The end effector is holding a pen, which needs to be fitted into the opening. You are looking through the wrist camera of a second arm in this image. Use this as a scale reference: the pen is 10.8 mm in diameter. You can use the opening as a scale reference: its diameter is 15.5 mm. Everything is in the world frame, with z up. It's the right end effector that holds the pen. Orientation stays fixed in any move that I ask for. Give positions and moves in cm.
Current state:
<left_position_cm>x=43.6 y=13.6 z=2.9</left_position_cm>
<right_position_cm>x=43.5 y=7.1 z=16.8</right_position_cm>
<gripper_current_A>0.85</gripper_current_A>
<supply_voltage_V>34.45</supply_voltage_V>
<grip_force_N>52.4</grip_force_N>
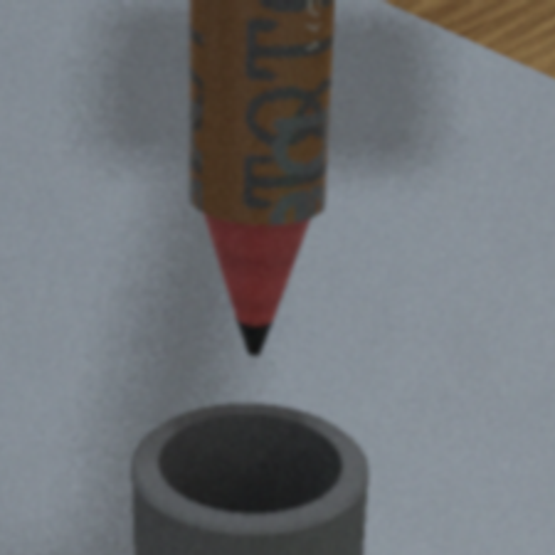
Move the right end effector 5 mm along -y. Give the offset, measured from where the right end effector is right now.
x=0.0 y=-0.5 z=0.0
